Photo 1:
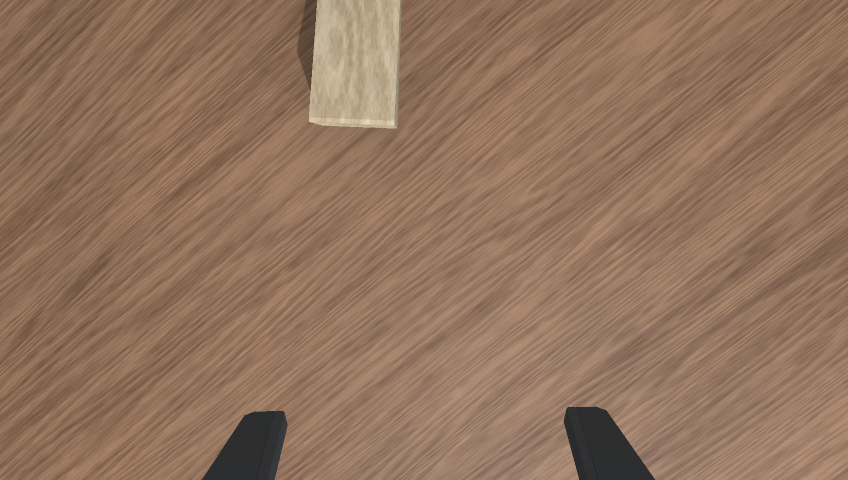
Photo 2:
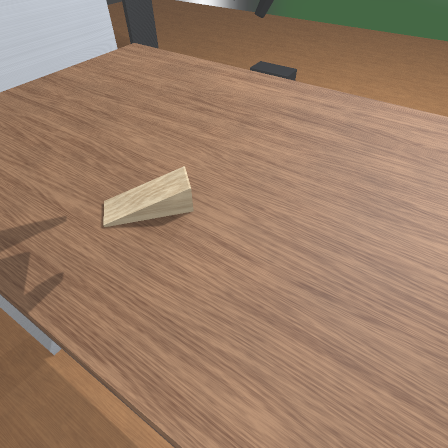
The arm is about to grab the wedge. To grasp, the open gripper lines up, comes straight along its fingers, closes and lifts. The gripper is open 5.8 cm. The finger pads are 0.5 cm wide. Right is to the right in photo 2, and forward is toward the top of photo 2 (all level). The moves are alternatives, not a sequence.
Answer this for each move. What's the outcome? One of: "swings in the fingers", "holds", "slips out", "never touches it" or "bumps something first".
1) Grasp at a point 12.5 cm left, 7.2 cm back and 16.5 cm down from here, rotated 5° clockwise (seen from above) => holds
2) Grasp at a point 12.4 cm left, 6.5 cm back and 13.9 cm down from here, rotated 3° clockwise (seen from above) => never touches it
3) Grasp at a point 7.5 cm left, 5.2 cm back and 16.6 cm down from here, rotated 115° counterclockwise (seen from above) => bumps something first
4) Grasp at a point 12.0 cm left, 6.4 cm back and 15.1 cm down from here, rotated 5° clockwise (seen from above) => never touches it
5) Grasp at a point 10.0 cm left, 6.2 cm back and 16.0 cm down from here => holds
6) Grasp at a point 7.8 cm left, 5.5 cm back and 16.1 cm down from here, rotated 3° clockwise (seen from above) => holds
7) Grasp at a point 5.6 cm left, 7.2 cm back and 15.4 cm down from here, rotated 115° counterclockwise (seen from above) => slips out
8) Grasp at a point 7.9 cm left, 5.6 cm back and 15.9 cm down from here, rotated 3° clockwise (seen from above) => holds
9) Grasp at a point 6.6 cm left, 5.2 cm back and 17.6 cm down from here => bumps something first
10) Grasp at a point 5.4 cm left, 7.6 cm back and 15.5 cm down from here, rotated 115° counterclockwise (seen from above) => slips out
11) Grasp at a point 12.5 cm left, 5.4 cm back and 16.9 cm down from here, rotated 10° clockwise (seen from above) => bumps something first
